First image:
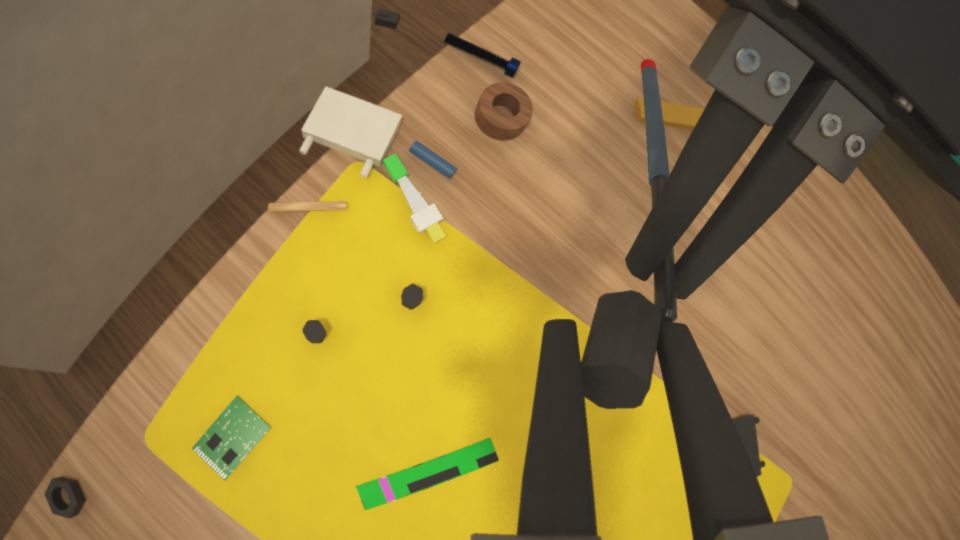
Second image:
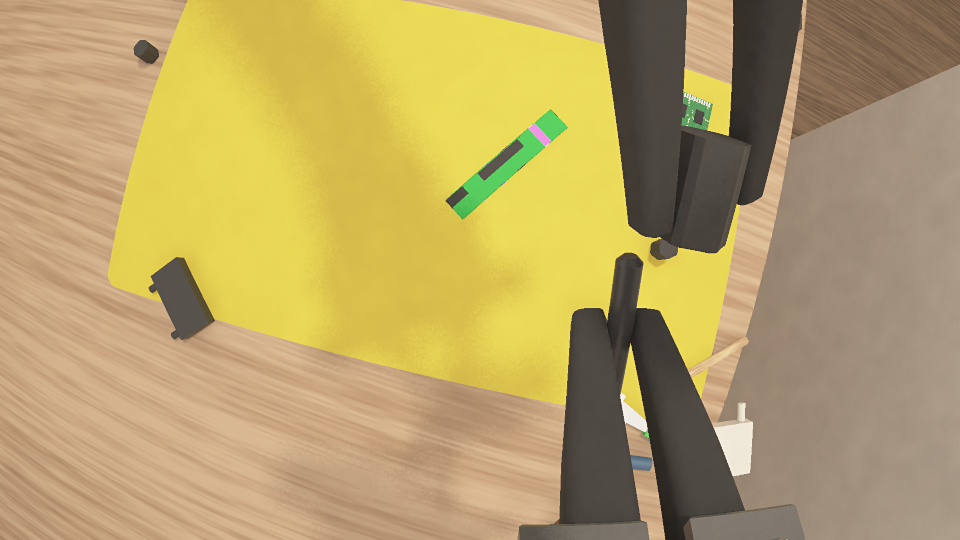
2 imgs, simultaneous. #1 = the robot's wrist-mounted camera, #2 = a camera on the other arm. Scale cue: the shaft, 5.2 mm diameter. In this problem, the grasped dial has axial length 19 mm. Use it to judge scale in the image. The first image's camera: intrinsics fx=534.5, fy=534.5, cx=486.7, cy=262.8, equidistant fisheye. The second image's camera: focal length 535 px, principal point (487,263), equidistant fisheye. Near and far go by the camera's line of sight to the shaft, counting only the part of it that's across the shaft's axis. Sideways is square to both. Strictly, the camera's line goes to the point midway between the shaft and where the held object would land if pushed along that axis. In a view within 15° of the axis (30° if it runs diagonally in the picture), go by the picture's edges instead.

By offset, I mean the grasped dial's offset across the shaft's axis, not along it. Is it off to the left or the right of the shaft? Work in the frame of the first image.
left
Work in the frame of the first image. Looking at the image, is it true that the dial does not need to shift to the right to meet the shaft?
No
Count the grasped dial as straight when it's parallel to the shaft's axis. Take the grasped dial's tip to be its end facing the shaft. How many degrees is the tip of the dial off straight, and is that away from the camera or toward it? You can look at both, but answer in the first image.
2°, away from the camera
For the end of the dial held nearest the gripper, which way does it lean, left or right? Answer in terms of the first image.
left
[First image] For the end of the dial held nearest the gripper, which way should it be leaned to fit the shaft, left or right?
right
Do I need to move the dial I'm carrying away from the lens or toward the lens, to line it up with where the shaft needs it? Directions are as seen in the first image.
I need to move it away from the lens.
